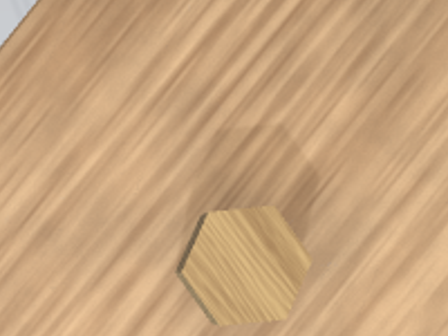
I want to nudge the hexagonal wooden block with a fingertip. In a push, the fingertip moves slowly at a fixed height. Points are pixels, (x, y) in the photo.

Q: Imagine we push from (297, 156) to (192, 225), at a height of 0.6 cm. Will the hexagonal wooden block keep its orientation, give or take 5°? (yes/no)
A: no
